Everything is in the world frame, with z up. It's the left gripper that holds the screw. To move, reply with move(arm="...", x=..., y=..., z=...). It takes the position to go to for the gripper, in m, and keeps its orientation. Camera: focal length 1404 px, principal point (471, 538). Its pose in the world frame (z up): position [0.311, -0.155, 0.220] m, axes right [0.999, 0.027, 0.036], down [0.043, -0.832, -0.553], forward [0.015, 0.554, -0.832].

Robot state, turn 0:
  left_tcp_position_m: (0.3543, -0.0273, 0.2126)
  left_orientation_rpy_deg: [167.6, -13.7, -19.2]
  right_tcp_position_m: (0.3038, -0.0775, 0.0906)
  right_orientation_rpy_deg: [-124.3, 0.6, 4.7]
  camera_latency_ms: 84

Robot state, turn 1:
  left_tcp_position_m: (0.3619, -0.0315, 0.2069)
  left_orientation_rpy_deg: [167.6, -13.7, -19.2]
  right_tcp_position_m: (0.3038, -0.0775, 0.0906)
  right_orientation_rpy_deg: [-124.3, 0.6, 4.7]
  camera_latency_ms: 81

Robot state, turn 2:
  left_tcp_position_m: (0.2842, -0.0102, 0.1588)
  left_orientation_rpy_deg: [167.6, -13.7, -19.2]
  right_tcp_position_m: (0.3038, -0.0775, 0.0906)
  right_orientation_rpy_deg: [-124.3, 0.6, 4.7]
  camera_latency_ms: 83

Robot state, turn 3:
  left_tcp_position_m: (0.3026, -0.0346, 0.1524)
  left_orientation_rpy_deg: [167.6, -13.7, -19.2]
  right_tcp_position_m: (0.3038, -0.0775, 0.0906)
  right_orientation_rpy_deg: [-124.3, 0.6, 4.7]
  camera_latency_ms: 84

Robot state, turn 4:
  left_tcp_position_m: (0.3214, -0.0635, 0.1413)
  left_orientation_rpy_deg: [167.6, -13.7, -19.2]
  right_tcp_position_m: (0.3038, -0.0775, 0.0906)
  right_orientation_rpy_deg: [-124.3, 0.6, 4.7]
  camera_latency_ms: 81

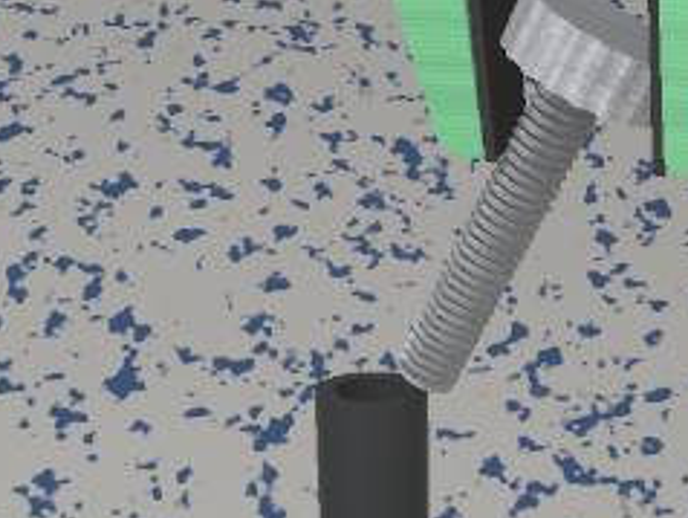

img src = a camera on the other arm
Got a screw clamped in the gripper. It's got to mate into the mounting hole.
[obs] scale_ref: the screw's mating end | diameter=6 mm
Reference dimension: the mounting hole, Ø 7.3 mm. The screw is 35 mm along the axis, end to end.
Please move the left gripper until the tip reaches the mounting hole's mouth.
move(arm="left", x=0.3165, y=-0.0643, z=0.1399)
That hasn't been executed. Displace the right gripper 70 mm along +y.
move(arm="right", x=0.3038, y=-0.0075, z=0.0906)
